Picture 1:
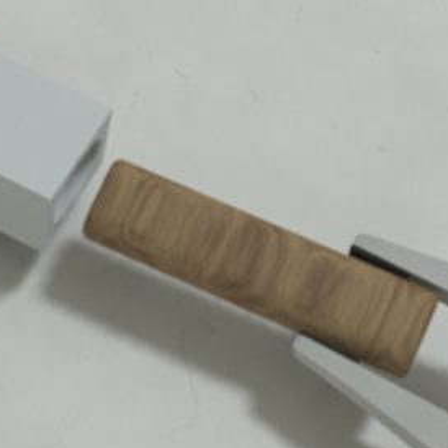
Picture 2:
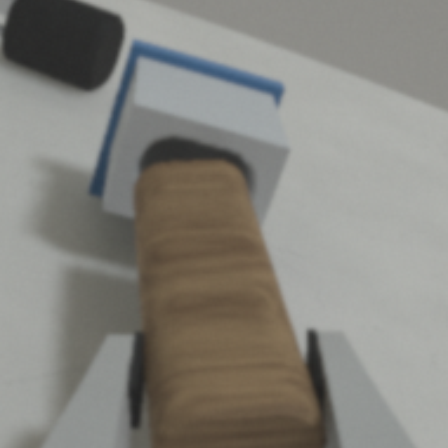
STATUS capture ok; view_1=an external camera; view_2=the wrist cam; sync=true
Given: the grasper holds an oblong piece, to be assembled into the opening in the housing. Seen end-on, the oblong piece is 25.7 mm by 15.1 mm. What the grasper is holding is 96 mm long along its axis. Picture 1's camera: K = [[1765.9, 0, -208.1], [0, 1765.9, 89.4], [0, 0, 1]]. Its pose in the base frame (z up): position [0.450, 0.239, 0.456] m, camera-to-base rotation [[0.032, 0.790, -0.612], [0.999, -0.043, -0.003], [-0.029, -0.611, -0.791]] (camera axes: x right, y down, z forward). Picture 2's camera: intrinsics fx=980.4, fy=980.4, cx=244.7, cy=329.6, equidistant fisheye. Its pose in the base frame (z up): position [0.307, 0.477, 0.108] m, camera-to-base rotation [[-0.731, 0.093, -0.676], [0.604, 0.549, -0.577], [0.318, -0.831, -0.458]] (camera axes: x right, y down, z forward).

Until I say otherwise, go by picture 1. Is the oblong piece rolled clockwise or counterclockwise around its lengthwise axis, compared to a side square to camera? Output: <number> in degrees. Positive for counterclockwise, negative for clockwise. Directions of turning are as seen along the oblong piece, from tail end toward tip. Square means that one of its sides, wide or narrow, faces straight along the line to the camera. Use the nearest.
-15.4
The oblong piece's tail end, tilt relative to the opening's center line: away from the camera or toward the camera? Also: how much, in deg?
Away, 2.0°
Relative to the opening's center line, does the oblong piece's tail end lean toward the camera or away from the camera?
Away
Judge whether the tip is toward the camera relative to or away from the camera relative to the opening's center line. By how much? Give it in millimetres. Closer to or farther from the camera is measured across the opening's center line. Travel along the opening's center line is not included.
Toward, 0.9 mm
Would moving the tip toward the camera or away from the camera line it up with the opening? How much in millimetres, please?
Away, 0.9 mm
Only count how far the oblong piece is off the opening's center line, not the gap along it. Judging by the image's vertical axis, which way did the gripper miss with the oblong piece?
Down
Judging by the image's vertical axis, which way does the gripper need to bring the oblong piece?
Up
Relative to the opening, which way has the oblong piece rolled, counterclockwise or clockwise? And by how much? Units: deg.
Counterclockwise, 18.7°
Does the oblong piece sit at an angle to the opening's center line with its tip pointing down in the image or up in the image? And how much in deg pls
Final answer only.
Down, 2.7°
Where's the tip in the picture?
(99, 196)
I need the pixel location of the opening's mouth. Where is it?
(77, 180)
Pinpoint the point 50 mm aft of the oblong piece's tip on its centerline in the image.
(263, 268)
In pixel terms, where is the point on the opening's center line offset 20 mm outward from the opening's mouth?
(139, 211)
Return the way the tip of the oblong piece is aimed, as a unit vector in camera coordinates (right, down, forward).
[-0.87, -0.38, 0.32]
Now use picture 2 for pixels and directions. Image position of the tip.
(189, 190)
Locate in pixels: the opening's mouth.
(195, 179)
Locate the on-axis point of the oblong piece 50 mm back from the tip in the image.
(210, 297)
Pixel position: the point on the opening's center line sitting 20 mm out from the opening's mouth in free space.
(198, 212)
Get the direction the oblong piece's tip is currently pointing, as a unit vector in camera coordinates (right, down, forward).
[-0.13, -0.52, 0.85]
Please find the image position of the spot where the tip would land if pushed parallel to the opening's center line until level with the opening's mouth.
(188, 177)
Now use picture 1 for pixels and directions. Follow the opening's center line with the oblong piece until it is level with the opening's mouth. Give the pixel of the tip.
(74, 184)
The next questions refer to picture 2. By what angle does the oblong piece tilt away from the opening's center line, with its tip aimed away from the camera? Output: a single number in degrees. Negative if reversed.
-1.3
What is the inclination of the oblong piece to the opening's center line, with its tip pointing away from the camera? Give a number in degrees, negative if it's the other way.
-1.3
